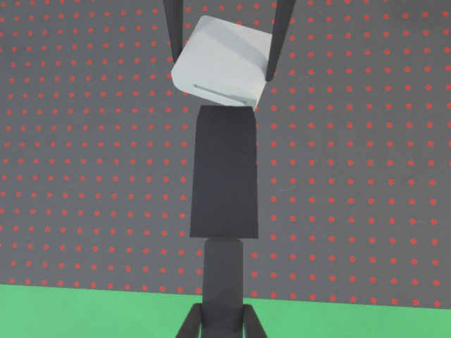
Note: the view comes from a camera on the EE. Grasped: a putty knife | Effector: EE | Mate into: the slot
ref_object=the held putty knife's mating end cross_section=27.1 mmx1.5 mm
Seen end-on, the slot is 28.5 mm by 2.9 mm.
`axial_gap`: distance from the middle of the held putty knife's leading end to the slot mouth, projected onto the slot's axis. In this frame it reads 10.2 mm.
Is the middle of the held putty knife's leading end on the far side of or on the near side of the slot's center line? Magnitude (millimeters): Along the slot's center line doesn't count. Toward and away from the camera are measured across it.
Near side, 10.0 mm

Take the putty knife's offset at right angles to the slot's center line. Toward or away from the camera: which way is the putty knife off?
Toward the camera

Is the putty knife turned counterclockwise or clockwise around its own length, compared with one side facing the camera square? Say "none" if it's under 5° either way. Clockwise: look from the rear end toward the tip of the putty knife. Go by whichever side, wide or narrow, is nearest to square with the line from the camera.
none

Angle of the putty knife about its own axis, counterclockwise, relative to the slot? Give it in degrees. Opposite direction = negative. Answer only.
0

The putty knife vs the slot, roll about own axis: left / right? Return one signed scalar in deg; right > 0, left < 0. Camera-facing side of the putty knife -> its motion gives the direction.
0

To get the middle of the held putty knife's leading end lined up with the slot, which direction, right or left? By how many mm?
Left, 5.3 mm
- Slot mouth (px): (219, 94)
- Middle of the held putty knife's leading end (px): (226, 106)
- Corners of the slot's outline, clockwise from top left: (193, 84), (246, 101), (245, 105), (193, 88)
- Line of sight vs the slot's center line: 58°
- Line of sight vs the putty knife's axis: 58°
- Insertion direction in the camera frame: [0.35, -0.87, 0.34]
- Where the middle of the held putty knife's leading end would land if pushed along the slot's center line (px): (234, 88)
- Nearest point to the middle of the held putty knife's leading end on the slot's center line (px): (212, 111)
